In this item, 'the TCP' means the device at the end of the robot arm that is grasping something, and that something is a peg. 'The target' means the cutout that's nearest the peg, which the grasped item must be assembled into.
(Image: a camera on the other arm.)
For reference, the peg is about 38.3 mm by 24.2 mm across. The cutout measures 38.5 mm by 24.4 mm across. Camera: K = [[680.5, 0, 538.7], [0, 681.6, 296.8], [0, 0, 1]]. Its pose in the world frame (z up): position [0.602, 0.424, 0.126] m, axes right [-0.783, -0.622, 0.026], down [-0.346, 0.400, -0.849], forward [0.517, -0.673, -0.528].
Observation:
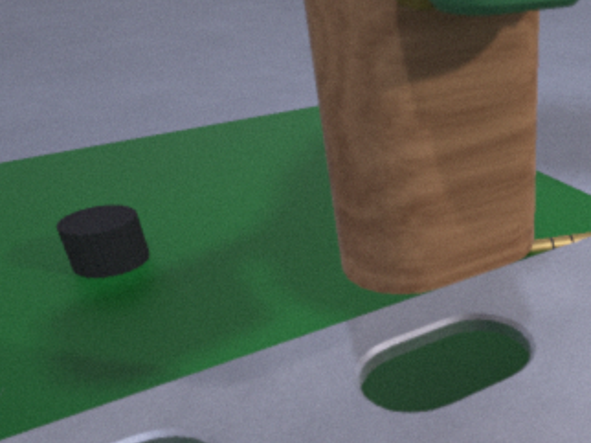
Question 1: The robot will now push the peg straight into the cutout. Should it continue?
Yes. It's lined up and straight, so slide it straight in.

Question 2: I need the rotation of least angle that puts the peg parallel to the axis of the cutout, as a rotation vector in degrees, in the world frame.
[0, 0, 0]

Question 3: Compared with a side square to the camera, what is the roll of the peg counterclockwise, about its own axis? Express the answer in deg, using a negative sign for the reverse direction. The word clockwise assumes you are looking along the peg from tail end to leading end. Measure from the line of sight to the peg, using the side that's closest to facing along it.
29

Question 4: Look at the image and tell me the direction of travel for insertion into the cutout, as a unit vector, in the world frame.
[0.00, 0.00, -1.00]

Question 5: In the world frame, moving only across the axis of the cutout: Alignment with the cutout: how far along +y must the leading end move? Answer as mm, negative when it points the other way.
0
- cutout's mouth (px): (447, 357)
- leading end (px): (441, 250)
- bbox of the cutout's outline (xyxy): [358, 315, 530, 409]
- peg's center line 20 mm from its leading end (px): (436, 150)
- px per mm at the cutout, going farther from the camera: 2.8
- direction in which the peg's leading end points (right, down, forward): [-0.03, 0.85, 0.53]
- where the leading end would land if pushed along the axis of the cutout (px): (447, 357)
